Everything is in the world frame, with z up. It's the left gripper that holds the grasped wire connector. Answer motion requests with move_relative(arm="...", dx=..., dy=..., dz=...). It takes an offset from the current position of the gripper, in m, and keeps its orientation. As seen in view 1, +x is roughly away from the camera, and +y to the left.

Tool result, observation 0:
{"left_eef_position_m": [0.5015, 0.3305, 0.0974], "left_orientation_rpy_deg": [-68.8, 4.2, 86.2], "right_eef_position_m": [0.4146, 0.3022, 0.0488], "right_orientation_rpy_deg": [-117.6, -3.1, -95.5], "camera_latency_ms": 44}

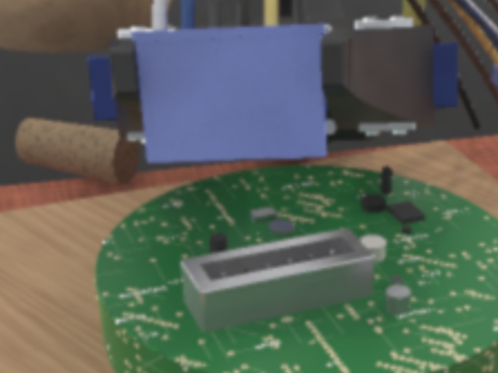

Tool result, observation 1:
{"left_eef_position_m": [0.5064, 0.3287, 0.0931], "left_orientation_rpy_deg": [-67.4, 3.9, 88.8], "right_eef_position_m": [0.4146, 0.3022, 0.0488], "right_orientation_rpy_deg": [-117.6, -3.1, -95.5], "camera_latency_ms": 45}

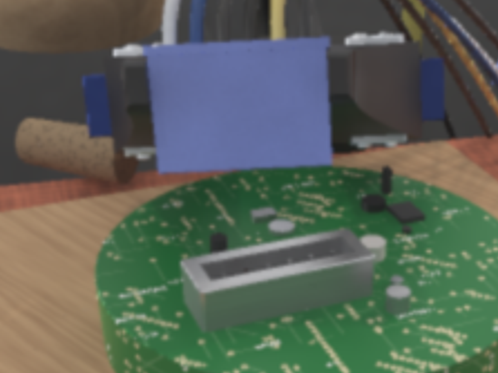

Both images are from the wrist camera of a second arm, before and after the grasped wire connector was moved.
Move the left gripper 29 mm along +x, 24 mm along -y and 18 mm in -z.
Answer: move_relative(arm="left", dx=0.0290, dy=-0.0240, dz=-0.0180)
